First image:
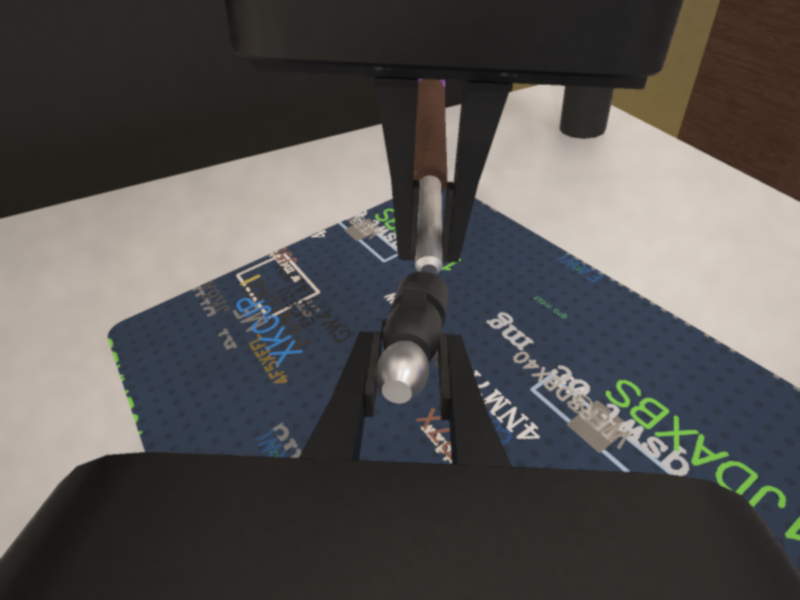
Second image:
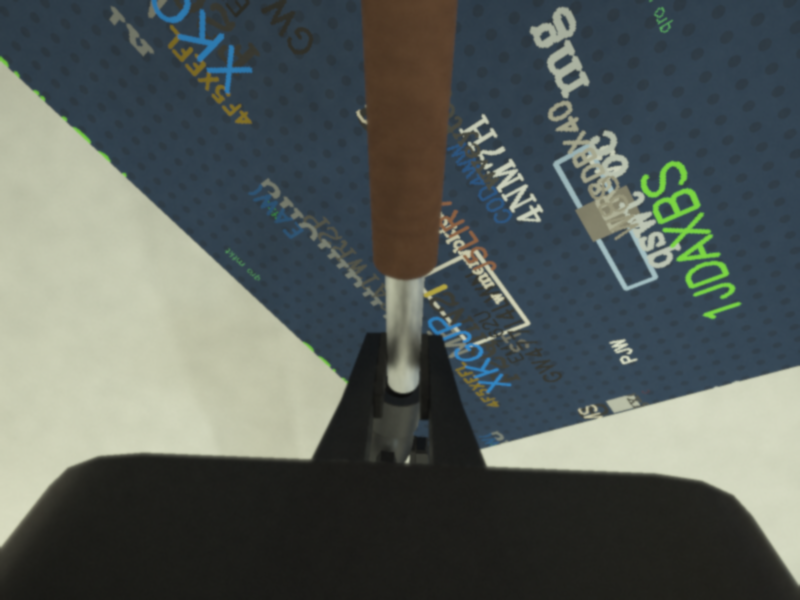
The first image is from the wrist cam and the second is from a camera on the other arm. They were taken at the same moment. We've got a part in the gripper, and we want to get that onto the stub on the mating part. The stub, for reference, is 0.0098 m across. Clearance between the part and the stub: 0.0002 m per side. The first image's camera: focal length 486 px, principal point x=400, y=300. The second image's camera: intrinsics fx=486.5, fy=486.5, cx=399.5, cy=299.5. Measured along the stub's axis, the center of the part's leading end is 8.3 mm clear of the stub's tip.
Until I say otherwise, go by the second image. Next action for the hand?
Swing the part's back end 9 deg right and 17 deg to the far side, pivoting on its leading end. Move the part 2 mm right and 4 mm to the near side. Then guide it straight on.
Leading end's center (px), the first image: x=423, y=294
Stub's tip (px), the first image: x=428, y=269
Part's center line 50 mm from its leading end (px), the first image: x=397, y=387
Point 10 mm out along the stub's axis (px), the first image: x=428, y=290
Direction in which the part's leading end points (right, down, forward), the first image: [0.18, -0.51, 0.84]
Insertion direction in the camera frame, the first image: [0.04, -0.76, 0.65]
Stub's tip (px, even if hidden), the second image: x=403, y=383
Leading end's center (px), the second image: x=398, y=387
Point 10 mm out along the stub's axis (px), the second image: x=402, y=400
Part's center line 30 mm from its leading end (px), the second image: x=385, y=451
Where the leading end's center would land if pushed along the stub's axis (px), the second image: x=398, y=373
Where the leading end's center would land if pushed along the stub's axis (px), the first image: x=423, y=277
